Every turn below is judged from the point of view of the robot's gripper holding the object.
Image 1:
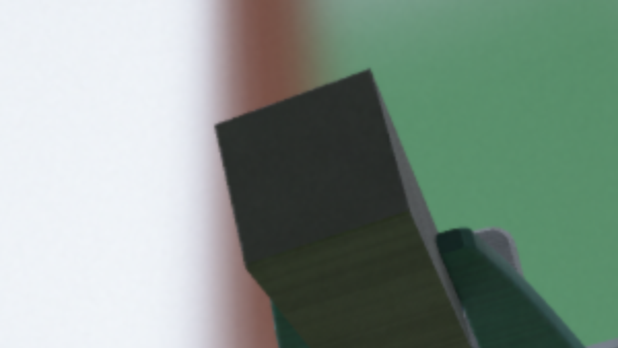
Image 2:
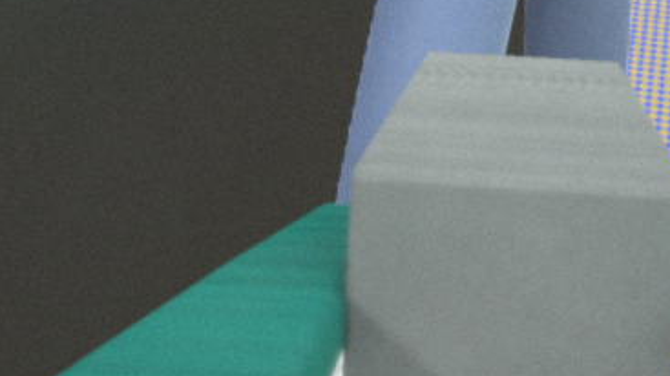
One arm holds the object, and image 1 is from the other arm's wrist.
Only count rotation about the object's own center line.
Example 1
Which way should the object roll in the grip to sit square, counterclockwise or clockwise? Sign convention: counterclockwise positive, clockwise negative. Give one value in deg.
1

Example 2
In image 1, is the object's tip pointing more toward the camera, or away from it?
toward
